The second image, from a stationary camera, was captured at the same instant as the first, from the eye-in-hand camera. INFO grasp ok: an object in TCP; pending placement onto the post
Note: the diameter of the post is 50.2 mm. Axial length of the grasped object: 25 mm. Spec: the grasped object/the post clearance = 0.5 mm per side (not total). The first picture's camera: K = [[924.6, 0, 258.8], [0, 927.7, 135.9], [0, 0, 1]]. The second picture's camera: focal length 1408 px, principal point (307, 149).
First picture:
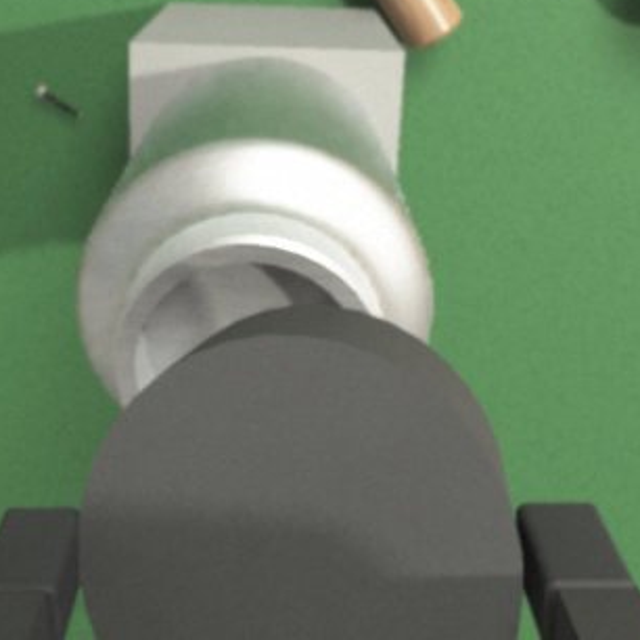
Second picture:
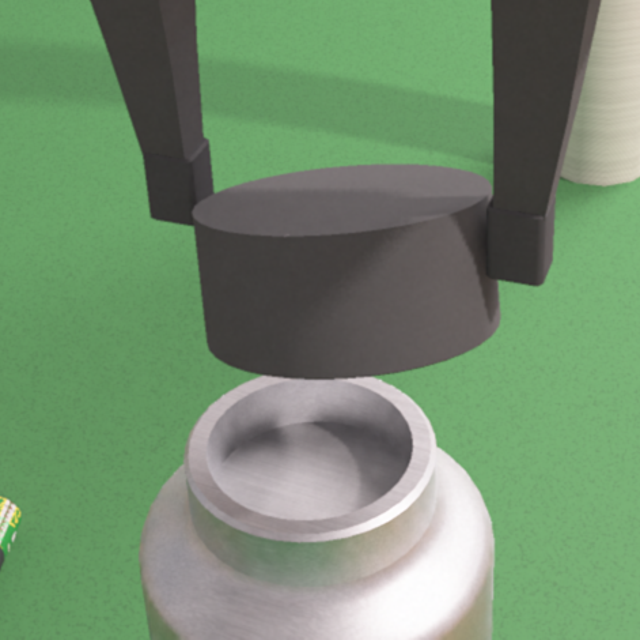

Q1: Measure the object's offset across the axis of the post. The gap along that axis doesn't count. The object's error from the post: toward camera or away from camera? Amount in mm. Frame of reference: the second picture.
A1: Toward camera, 5.7 mm.
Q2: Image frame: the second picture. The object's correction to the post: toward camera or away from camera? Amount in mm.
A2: Away from camera, 5.7 mm.
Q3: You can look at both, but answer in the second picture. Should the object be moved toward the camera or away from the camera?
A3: away from the camera
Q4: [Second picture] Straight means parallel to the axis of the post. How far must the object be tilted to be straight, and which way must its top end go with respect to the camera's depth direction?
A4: 19 degrees, top end toward the camera
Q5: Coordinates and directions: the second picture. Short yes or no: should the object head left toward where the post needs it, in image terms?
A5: Yes
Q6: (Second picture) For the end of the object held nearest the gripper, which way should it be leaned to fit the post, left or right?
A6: right
